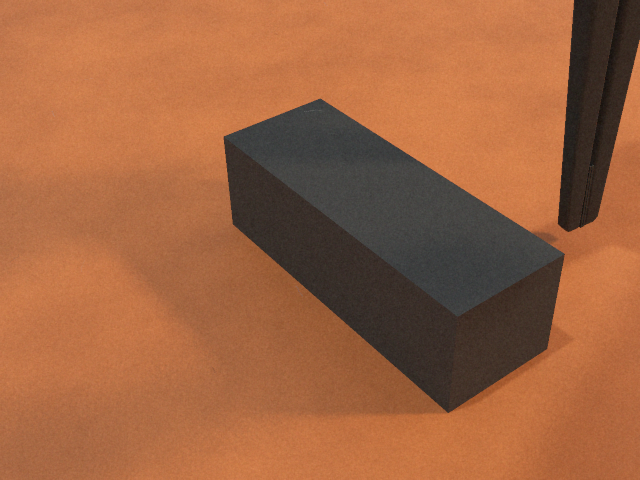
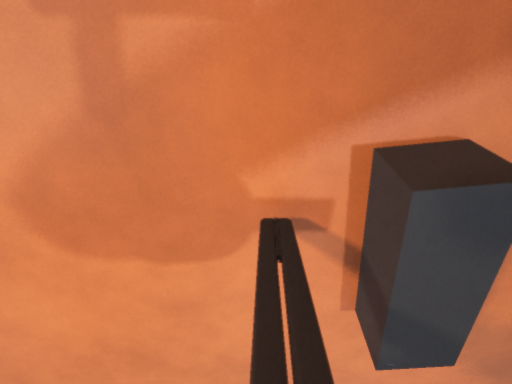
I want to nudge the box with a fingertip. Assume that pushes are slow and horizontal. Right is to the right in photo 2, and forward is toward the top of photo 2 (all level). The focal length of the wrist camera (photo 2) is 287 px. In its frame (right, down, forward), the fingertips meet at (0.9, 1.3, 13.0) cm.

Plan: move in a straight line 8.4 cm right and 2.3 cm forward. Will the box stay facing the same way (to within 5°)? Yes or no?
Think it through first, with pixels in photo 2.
The push goes from (275, 221) to (481, 175).
In photo 2, it goes mostly right.
The center of mass is at (417, 266). Projected to the push's height, it's at (407, 251).
The push's line passes above the center of mass.
Pushing right, above the center of mass, turns it clockwise.
Answer: No
